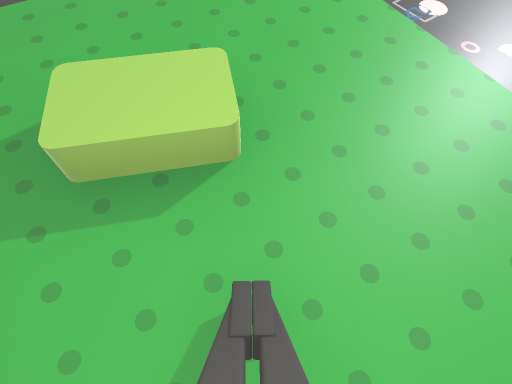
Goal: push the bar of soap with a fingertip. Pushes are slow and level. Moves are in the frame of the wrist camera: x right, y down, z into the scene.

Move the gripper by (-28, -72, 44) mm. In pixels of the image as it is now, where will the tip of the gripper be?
(194, 115)

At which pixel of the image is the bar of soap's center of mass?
(148, 111)

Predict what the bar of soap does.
It slides, and turns counterclockwise by about 25° (seen from above).

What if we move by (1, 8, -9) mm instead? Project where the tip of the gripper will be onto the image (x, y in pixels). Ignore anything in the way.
(252, 324)
